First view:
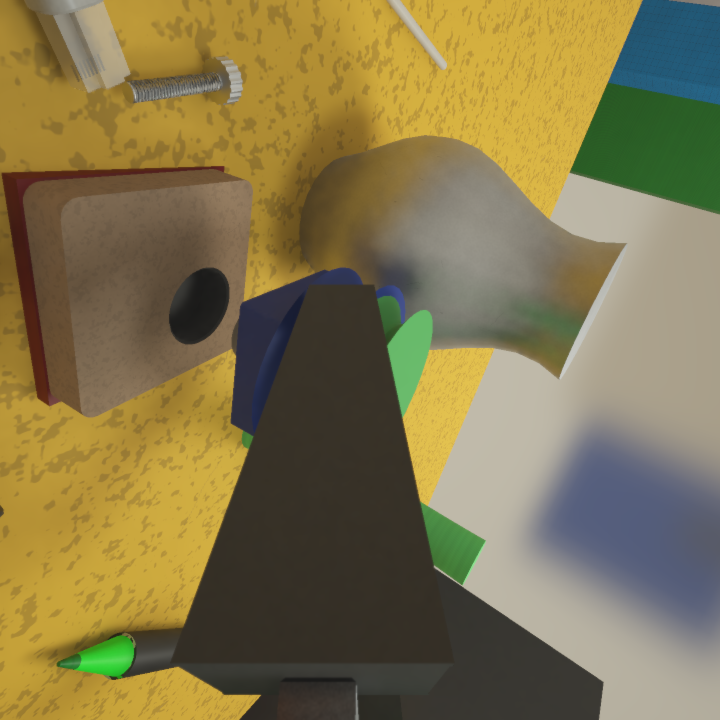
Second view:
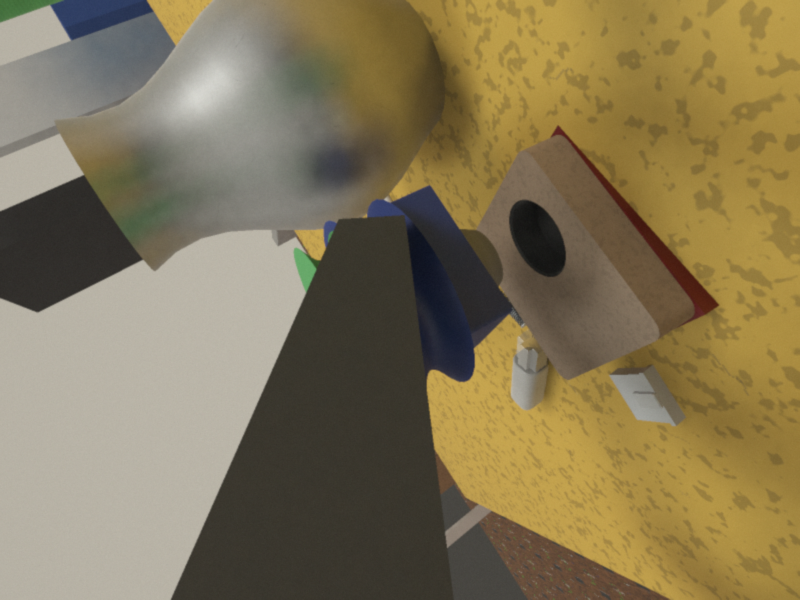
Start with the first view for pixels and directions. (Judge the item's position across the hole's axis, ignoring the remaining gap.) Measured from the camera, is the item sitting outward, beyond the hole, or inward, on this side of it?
Outward
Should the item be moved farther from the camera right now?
No
